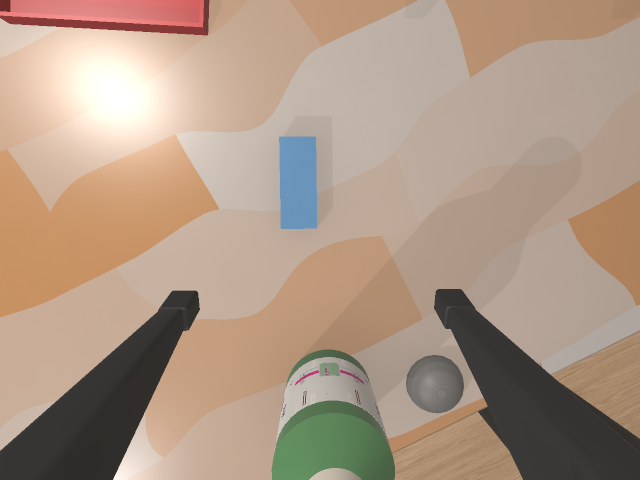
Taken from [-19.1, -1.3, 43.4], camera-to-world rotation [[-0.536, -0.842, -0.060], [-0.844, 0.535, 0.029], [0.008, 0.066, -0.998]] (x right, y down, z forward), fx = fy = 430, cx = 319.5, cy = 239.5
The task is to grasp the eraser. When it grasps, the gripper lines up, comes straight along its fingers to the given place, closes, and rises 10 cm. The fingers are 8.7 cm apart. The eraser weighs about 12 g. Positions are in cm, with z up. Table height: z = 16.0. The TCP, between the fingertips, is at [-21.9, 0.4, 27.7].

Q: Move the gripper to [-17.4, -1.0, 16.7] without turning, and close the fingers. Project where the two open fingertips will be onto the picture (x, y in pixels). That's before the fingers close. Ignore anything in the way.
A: [227, 190] and [368, 190]

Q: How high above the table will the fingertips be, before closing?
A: 0.7 cm

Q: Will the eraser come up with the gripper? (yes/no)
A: yes
